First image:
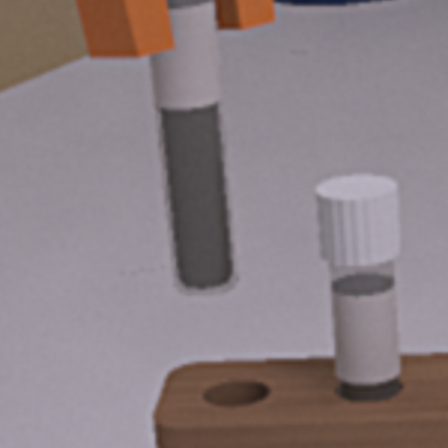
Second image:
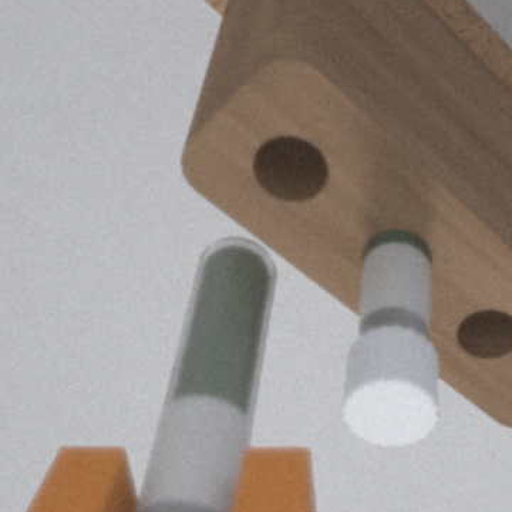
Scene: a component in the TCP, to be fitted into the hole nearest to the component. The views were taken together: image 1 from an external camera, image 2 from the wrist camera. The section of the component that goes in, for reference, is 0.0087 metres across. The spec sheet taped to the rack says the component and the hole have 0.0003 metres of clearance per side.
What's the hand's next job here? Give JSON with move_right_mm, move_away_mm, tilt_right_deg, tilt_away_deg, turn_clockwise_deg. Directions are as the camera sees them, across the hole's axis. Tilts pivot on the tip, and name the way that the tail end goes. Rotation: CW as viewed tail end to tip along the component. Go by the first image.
{"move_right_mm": 2.6, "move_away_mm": 3.6, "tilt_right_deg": 0, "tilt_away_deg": 0, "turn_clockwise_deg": 0}
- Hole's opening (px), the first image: (236, 393)
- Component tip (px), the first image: (206, 285)
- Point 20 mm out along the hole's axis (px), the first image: (223, 256)
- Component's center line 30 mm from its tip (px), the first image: (184, 62)
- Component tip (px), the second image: (239, 265)
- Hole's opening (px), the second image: (290, 169)
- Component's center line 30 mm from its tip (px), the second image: (198, 465)
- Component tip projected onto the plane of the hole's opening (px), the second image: (256, 178)
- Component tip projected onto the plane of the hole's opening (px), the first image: (218, 405)
